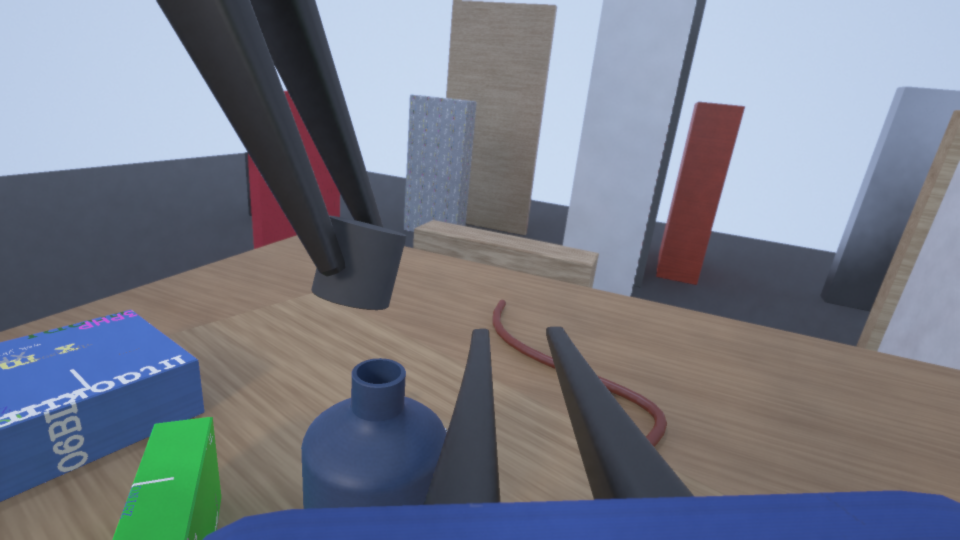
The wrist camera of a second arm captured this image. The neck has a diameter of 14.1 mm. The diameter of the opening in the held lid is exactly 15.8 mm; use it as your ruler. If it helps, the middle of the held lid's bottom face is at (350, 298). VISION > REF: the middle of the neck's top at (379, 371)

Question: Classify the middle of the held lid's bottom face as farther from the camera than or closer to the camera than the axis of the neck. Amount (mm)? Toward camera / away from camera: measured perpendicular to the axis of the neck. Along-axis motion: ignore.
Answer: Farther, 10 mm
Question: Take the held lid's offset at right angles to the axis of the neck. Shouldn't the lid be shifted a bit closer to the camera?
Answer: Yes
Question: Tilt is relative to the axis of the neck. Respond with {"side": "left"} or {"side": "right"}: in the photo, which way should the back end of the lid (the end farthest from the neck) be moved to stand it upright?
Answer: {"side": "left"}
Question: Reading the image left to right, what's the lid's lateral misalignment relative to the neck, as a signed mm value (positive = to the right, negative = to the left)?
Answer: -8 mm
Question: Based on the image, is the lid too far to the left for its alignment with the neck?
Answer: Yes
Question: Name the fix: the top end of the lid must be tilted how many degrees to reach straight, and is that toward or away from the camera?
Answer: 12 degrees toward the camera
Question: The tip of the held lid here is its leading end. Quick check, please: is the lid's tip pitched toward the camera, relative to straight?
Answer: Yes
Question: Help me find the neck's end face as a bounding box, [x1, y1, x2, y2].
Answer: [351, 357, 405, 386]
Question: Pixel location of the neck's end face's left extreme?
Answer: (351, 372)
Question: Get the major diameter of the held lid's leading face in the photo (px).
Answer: 79 px
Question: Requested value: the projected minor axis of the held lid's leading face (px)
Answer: 16 px
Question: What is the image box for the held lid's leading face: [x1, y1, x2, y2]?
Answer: [311, 287, 388, 310]
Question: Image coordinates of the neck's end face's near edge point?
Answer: (379, 386)
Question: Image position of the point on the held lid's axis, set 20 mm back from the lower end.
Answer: (368, 225)
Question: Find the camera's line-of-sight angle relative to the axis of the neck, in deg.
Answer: 58°
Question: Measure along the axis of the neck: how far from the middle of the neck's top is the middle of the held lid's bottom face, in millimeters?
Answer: 17 mm
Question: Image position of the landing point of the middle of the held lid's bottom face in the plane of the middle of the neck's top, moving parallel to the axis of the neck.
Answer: (350, 353)
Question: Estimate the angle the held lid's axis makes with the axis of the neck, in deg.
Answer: 17°
